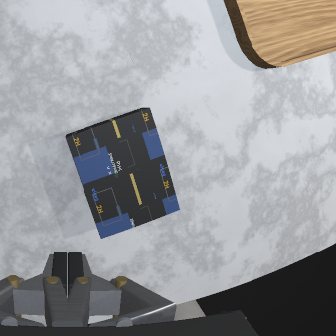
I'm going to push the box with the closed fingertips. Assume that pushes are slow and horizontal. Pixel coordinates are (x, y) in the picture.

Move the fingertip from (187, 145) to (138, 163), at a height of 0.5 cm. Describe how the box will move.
It slides along with almost no turn.
